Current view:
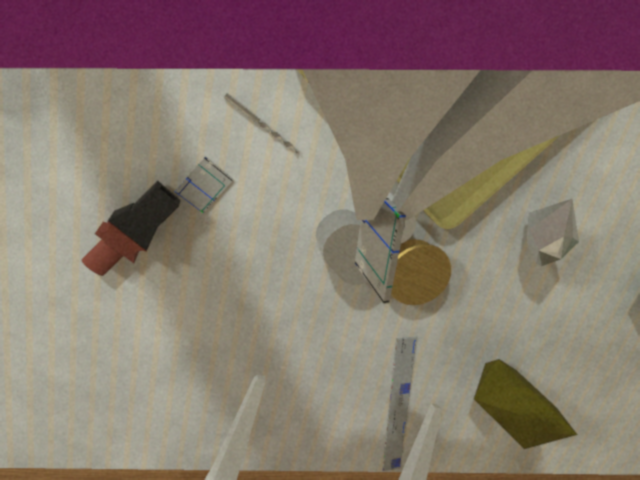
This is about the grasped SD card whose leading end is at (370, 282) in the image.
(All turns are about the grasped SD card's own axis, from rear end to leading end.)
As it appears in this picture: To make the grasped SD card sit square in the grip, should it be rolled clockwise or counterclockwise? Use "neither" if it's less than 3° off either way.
clockwise
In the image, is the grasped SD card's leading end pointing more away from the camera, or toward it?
away
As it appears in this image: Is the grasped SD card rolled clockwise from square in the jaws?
no
